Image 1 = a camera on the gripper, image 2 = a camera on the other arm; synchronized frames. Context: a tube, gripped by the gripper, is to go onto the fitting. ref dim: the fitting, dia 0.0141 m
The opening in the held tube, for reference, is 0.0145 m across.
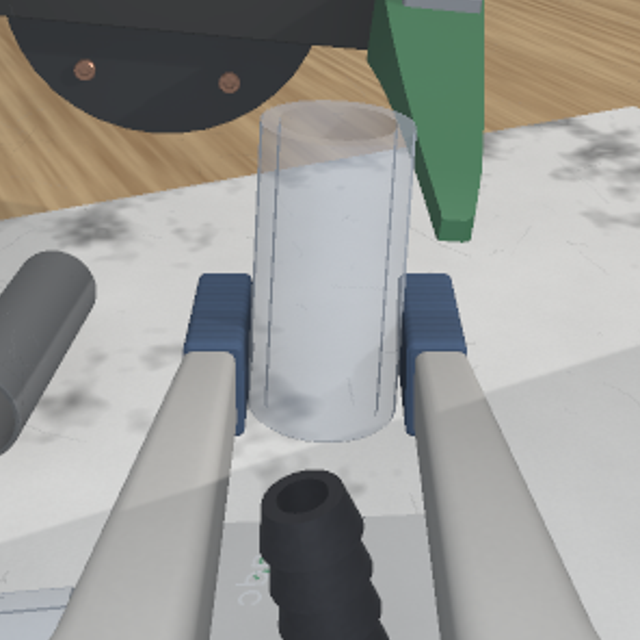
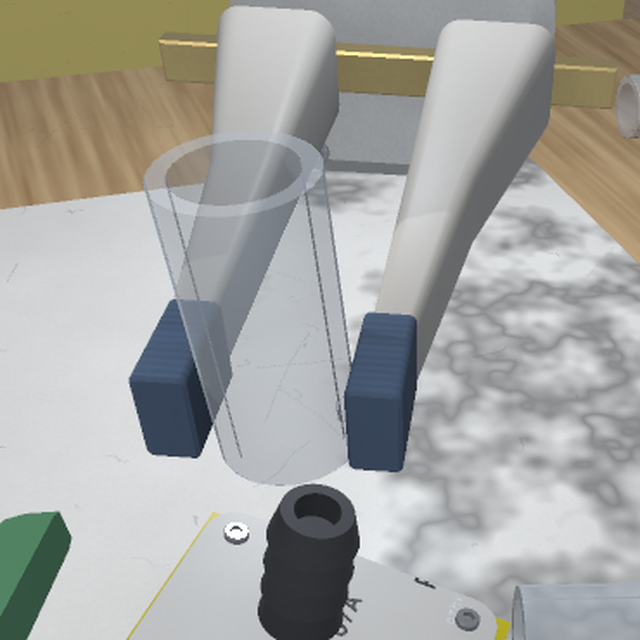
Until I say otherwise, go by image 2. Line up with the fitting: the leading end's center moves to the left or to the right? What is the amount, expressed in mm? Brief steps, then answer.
Leading end at (291, 438), fitting at (318, 510)
Gap along the axis ≈ 12.6 mm
Pushed straight on, it lands at (283, 503)
Its miss has a component of 35.4 px to the left
Scale that way ≈ 6.96 px/mm
Offset = 35.4 / 6.96 = 5.1 mm
Final answer: 5.1 mm right
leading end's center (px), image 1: (321, 402)
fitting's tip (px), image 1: (302, 495)
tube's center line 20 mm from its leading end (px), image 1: (330, 254)
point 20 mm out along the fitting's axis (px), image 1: (270, 357)
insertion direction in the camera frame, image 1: [0.20, 0.96, 0.21]
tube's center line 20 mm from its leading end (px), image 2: (264, 311)
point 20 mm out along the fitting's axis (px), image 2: (335, 405)
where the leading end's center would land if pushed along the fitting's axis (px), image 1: (340, 488)
